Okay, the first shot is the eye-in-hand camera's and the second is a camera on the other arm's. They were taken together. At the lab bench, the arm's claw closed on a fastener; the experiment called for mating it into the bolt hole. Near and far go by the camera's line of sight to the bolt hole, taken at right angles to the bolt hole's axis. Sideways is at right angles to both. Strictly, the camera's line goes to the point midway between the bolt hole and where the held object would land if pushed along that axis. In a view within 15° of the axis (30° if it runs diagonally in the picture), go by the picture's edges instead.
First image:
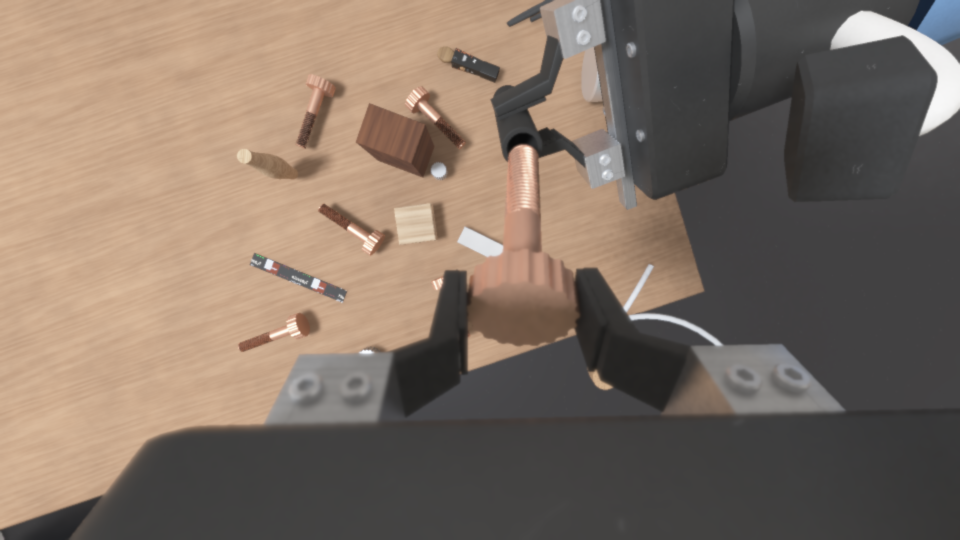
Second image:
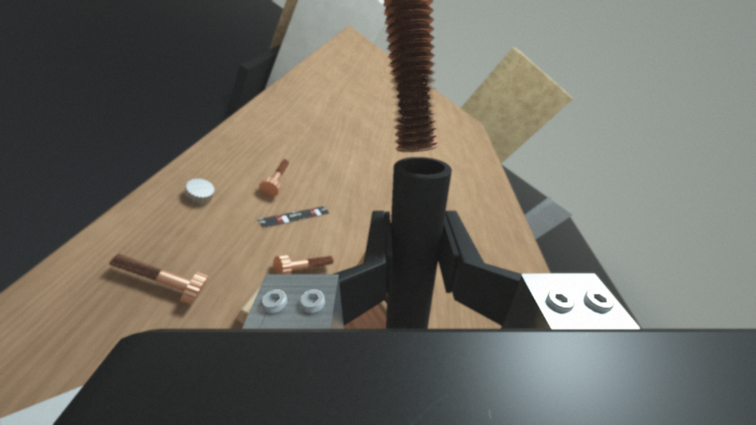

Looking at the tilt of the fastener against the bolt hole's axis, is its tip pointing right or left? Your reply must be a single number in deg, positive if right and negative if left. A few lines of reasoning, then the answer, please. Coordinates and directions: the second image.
Tip at [416, 148]
30 mm back along its center line: [409, 24]
If it were straight, that would be at [427, 20]
The difference has a component of 18.8 px left
At about 4.28 px/mm, that's 18.8 / 4.28 = 4.4 mm
Its back end leans asin(4.4 / 30) = 8° that way, so its tip points right
=> 8
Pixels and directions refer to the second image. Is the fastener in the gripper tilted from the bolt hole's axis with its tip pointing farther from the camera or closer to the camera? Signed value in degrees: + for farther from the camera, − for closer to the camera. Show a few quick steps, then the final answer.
If it were straight, the fastener would be seen about 73° from end-on
It's seen about 81° from end-on
Its back end leans 81 - 73 = 8° farther from the camera, so its tip points closer to the camera
=> -8
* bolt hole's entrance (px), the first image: [522, 148]
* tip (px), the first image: [523, 157]
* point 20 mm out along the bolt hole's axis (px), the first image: [528, 168]
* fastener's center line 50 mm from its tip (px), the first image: [522, 247]
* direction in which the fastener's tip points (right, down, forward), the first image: [0.09, -0.73, 0.68]
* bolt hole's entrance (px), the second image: [422, 166]
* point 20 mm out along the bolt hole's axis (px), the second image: [430, 90]
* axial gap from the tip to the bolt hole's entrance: 4.8 mm
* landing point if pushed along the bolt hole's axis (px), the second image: [415, 165]
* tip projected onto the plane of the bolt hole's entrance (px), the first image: [521, 153]
